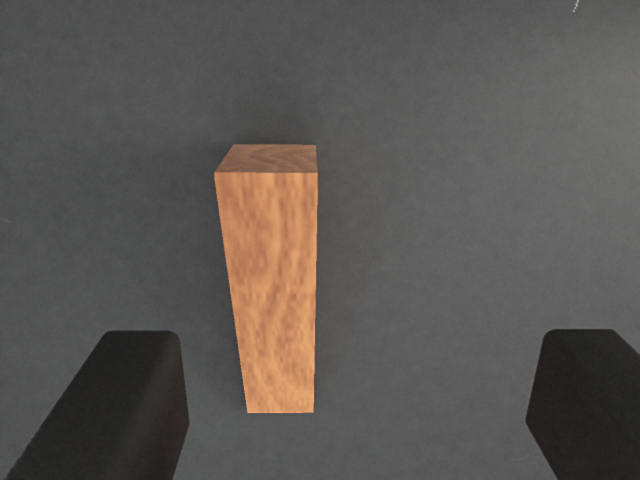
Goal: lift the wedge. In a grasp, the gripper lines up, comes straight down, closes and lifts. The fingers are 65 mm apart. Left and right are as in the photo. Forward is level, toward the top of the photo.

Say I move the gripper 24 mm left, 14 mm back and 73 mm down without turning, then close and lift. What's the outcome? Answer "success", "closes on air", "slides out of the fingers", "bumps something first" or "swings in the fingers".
success

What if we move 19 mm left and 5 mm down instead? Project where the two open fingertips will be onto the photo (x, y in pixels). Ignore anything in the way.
(92, 364) and (425, 362)

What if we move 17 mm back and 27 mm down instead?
(217, 365) and (475, 363)

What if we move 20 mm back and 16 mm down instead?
(210, 406) and (489, 404)
